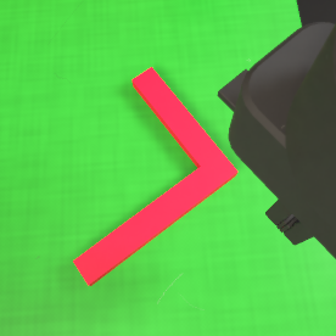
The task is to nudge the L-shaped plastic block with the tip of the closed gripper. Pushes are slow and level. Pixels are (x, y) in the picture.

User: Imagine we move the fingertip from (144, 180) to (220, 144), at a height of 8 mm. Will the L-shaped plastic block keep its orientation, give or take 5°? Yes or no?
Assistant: Yes

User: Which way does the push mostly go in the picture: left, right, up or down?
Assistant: right
